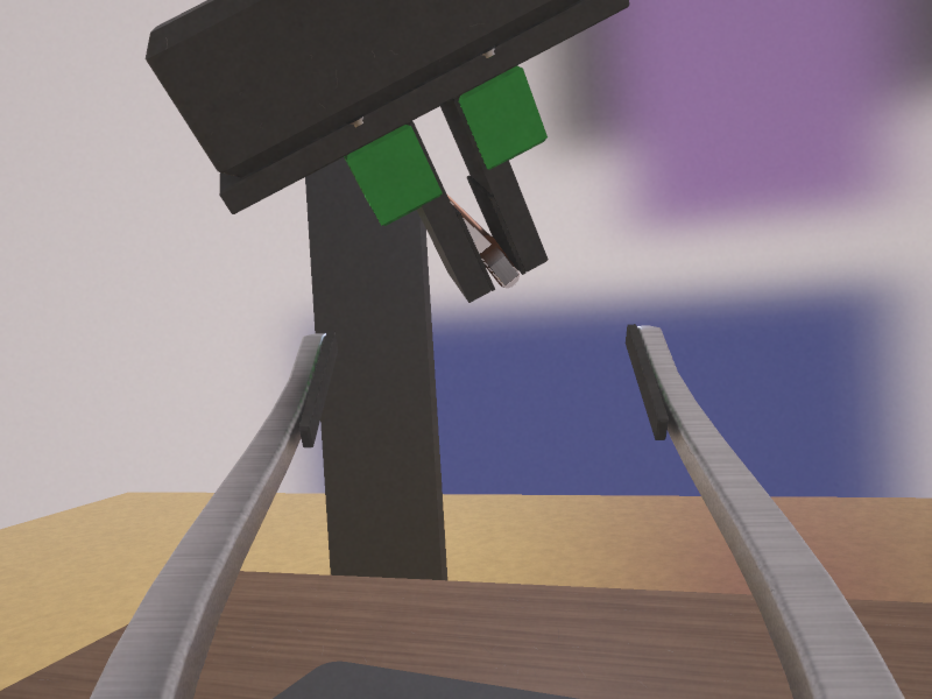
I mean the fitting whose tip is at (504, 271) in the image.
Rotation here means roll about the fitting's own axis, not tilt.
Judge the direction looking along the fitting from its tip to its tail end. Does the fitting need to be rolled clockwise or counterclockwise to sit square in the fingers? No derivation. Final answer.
clockwise
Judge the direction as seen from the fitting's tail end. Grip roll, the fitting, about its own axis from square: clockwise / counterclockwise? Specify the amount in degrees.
clockwise, 12°
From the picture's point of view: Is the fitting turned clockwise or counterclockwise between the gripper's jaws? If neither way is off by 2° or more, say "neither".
counterclockwise
